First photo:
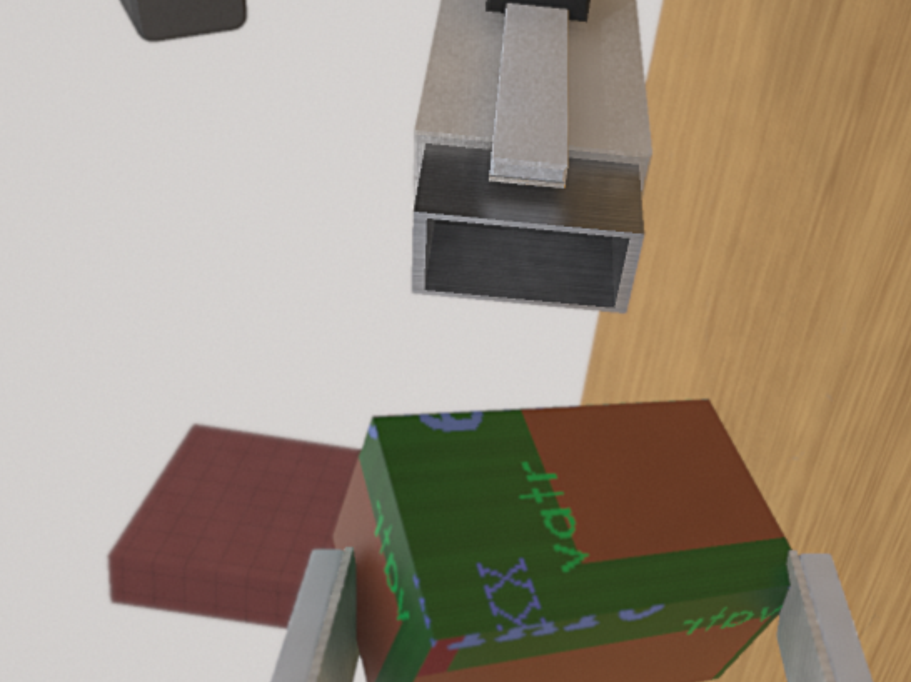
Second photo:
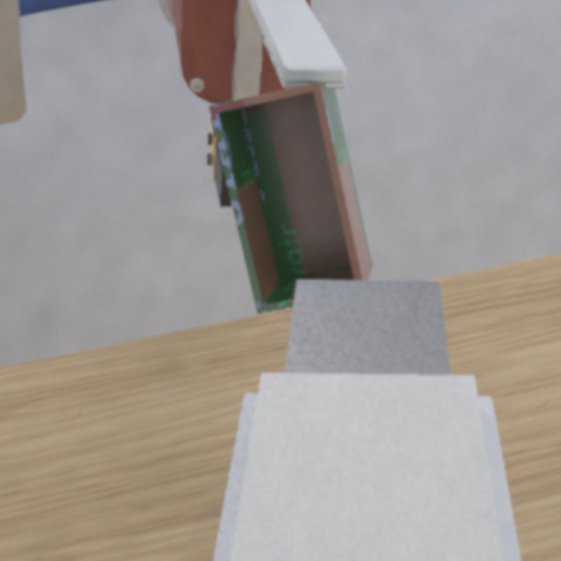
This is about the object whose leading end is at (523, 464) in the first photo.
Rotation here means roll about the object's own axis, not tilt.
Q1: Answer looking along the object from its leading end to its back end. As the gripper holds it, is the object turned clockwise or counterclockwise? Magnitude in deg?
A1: 21.0° counterclockwise
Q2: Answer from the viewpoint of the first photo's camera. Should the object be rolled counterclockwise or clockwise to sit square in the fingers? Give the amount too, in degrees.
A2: 21.0° counterclockwise
